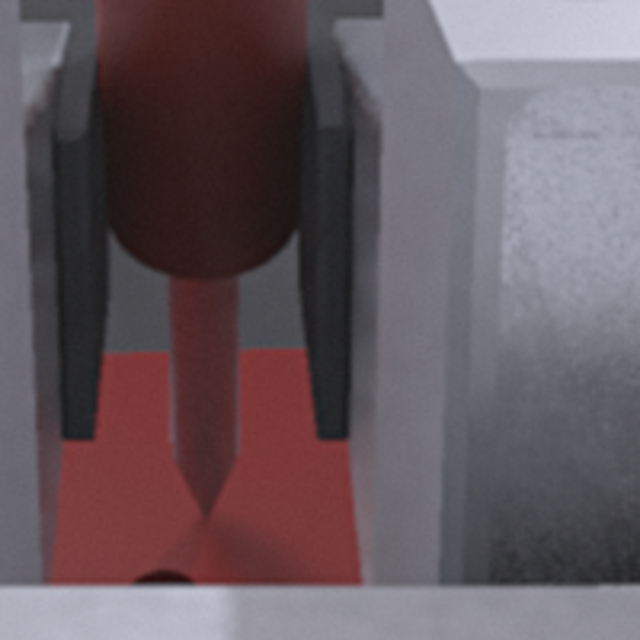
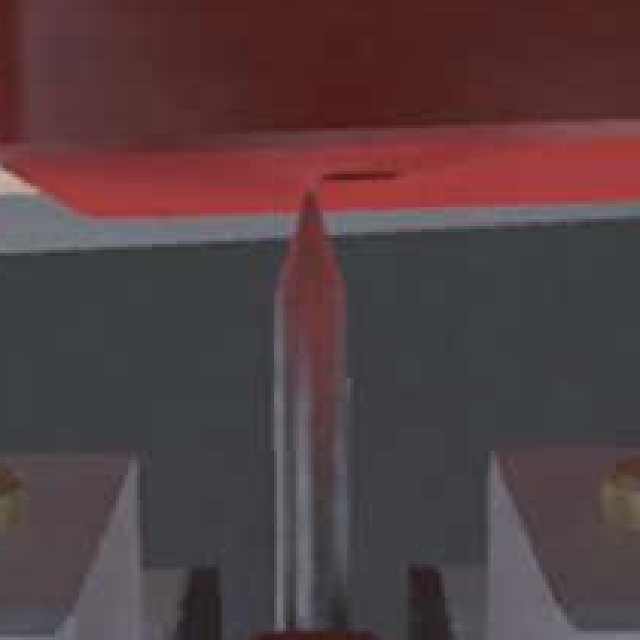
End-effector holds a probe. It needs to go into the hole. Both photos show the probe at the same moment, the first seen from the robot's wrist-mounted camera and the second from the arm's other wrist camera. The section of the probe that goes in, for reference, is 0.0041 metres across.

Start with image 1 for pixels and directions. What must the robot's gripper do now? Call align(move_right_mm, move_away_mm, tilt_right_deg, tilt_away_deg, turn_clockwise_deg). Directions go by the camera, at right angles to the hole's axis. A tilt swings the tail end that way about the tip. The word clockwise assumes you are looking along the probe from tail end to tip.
align(-2.9, -6.8, -1, 12, 0)
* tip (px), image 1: x=206, y=512
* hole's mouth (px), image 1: x=163, y=596
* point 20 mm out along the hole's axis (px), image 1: x=149, y=328
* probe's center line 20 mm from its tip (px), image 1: x=204, y=299
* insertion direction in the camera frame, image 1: [0.04, 0.88, 0.47]
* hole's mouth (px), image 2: x=359, y=176
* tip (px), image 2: x=310, y=193
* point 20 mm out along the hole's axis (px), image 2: x=369, y=546
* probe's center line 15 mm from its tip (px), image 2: x=312, y=451
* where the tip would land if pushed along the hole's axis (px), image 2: x=310, y=189
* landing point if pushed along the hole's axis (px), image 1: x=206, y=515
